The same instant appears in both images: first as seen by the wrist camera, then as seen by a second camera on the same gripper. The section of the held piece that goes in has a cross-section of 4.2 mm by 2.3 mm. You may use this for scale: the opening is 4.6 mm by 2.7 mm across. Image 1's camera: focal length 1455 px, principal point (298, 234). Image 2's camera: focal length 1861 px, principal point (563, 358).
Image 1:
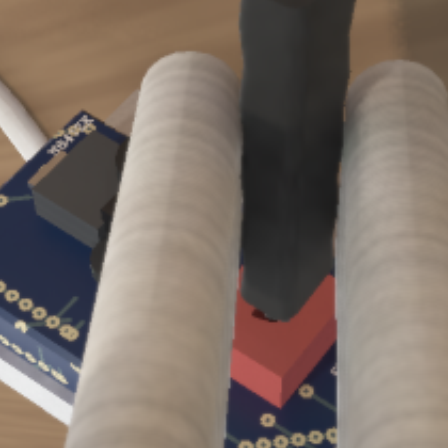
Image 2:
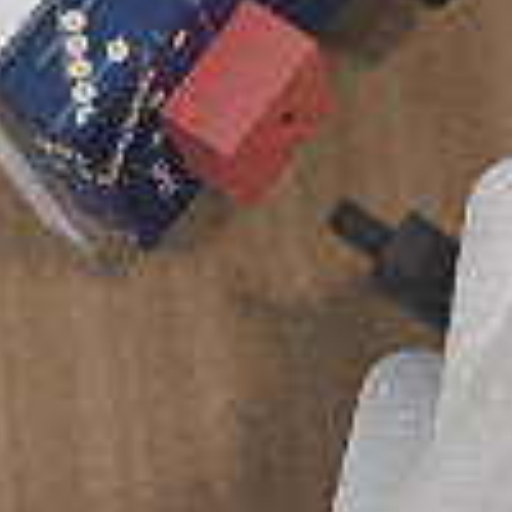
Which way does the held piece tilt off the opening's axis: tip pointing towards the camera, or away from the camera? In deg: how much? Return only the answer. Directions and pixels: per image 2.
0°
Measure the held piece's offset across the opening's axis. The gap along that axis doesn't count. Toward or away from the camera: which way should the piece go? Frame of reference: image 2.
Away from the camera
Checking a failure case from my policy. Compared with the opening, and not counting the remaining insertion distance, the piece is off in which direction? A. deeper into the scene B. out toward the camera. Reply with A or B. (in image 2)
B
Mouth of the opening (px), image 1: (274, 305)
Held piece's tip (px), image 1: (286, 307)
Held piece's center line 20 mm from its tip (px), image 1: (291, 176)
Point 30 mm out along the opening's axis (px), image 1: (279, 112)
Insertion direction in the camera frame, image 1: [-0.03, 0.58, 0.81]
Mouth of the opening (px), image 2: (283, 130)
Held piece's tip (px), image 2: (336, 215)
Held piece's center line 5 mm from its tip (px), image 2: (392, 252)
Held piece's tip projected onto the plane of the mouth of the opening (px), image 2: (244, 154)
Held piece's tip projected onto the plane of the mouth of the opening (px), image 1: (284, 352)
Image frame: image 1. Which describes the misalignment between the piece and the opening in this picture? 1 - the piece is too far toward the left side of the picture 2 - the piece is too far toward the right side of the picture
2
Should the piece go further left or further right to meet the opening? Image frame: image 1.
left
